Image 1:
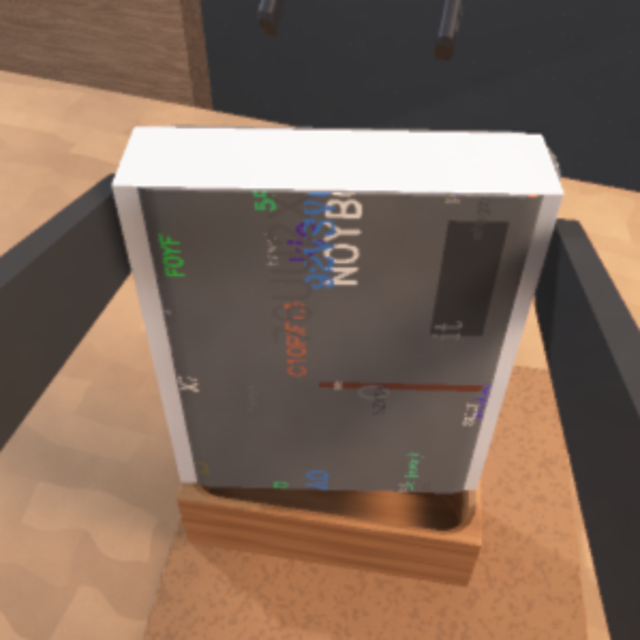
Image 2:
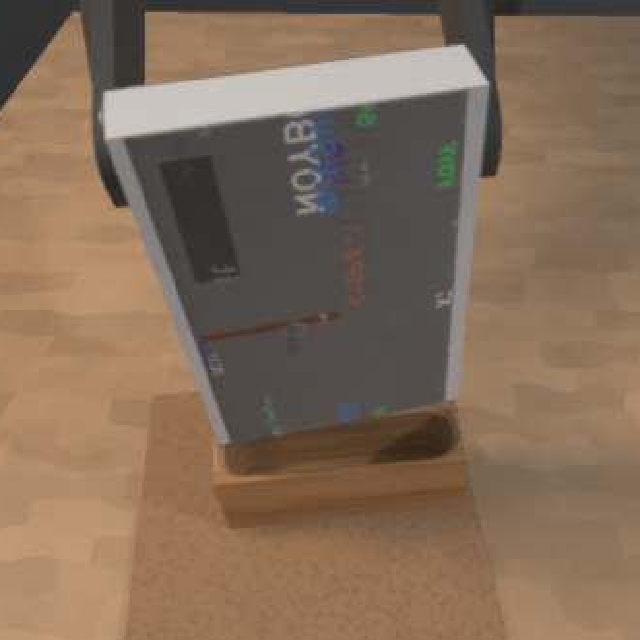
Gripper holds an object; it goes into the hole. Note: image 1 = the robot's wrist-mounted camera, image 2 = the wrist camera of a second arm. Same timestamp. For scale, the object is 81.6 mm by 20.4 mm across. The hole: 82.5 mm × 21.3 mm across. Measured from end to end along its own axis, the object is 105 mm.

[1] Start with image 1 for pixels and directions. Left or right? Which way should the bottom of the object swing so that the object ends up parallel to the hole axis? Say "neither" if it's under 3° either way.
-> neither

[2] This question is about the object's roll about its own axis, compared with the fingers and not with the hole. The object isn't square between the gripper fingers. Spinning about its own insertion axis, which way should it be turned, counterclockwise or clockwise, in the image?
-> clockwise

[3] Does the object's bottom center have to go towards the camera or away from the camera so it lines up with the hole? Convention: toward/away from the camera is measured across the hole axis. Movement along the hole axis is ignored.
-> Away

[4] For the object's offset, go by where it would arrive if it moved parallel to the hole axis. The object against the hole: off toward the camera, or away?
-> toward the camera

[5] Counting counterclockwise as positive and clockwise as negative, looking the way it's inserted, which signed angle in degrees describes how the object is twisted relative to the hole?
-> 7°

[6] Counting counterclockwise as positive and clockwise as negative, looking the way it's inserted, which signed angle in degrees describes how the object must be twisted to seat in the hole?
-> -7°

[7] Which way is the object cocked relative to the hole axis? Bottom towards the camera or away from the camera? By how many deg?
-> Towards, 1°

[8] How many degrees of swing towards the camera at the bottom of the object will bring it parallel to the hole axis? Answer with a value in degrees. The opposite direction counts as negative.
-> -1

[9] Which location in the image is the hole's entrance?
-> (331, 476)

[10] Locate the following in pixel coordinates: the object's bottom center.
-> (330, 455)

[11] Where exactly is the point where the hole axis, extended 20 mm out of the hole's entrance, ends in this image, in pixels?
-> (332, 441)

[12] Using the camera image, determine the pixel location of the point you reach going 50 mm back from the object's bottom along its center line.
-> (333, 343)

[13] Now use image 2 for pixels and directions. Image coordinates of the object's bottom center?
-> (334, 400)

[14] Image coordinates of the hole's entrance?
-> (339, 439)

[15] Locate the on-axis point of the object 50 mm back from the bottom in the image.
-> (319, 286)

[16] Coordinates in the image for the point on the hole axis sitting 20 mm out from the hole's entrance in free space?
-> (334, 403)

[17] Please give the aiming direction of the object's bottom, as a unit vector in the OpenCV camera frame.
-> [0.01, 0.56, 0.83]

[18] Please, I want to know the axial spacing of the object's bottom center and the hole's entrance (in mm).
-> 17.8 mm

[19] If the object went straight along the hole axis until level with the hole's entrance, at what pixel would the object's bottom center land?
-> (338, 432)

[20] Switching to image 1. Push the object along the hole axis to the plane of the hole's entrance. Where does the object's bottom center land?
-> (329, 485)

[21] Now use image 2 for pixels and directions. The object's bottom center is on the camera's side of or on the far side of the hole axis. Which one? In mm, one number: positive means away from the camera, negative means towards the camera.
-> 3.1

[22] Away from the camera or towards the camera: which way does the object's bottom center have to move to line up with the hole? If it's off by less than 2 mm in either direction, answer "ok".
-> Towards

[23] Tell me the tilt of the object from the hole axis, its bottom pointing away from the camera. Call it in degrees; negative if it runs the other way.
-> 1

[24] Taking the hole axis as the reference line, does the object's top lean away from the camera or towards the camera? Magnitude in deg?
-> Towards, 1°
